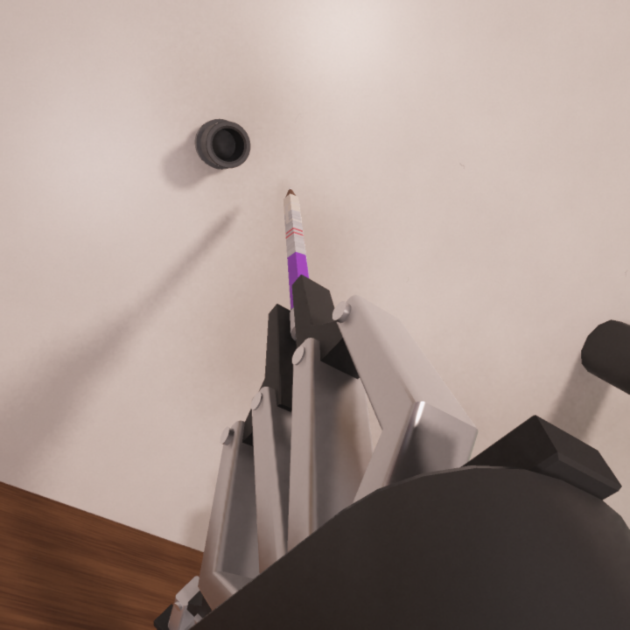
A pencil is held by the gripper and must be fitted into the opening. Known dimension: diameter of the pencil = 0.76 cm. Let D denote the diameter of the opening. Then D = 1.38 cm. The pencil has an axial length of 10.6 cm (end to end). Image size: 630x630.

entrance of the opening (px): (228, 145)
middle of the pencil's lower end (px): (290, 188)
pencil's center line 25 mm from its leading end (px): (292, 211)
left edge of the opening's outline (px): (212, 145)
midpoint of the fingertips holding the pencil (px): (298, 302)
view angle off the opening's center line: 7°
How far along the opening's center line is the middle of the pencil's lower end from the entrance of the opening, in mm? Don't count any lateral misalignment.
Hard to tell from nearly end-on: probably 0 to 3 mm. A side view would help.
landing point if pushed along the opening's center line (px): (289, 188)
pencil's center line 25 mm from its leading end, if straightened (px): (305, 193)
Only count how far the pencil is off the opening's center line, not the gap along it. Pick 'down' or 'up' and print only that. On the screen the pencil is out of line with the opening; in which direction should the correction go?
up
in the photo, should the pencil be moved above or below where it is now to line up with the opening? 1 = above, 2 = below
1
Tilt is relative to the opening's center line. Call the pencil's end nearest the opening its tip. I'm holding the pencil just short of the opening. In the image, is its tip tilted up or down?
Up
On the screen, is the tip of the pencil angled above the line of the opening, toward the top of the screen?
Yes
